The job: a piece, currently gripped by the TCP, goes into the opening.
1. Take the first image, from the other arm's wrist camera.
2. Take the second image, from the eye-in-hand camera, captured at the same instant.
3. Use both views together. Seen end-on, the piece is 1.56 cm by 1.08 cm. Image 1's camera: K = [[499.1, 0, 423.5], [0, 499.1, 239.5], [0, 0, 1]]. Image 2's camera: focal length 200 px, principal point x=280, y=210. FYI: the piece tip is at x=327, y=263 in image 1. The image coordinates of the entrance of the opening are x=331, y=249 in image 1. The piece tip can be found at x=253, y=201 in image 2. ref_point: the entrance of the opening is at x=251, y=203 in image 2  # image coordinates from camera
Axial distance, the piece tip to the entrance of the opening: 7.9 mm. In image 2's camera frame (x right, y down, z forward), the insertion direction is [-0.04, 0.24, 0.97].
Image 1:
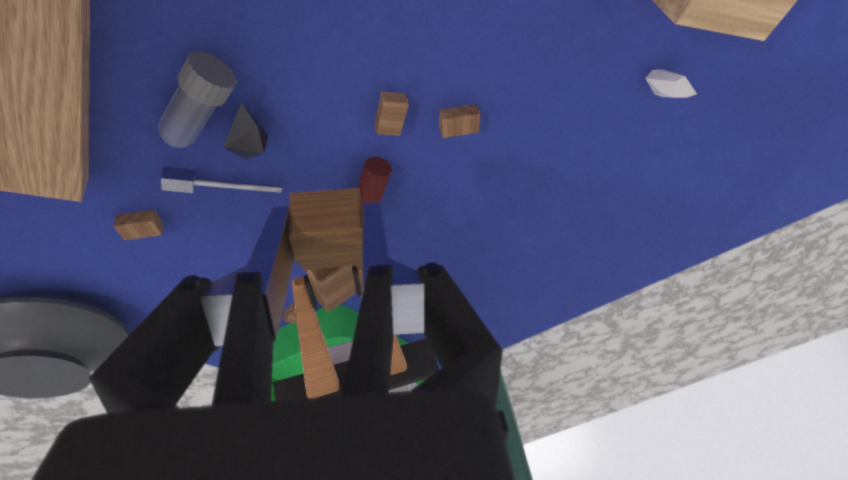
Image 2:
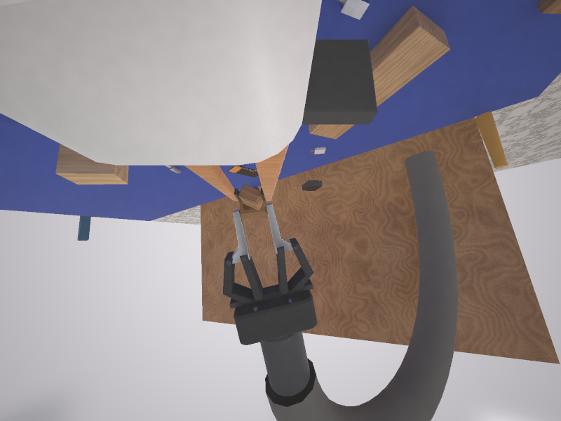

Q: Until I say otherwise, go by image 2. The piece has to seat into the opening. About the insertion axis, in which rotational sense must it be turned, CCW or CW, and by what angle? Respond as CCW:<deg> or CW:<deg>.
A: CCW:33
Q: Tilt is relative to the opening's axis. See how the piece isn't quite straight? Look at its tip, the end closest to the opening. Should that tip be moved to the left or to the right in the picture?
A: Left
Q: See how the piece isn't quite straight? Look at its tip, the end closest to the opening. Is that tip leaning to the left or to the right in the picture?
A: Right
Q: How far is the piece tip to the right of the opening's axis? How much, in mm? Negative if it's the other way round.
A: 2.0
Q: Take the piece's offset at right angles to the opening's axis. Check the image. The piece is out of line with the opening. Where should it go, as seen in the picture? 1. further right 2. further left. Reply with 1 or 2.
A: 2
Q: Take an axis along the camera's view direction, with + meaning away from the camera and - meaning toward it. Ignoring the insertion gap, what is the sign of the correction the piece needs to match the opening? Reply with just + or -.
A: +
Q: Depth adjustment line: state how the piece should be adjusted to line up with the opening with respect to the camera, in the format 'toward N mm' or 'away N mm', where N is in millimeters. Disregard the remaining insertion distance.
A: away 1.6 mm
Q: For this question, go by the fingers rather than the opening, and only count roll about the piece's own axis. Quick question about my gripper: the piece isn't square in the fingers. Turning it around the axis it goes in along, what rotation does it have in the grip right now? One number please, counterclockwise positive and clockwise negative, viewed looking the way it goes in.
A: -24°
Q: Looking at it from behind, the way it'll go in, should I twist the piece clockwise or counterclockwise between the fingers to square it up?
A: counterclockwise
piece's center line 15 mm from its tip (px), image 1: x=333, y=283
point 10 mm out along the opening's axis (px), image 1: x=334, y=263
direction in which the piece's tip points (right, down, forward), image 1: [0.01, -0.60, -0.80]
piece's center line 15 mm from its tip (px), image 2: x=251, y=196
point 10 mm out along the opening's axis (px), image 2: x=250, y=200
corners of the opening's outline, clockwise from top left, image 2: x=242, y=198, x=259, y=196, x=261, y=208, x=243, y=210
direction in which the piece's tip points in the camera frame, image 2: [0.00, 0.22, 0.97]
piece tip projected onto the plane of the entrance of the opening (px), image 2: x=254, y=204
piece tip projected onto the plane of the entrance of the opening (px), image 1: x=326, y=252
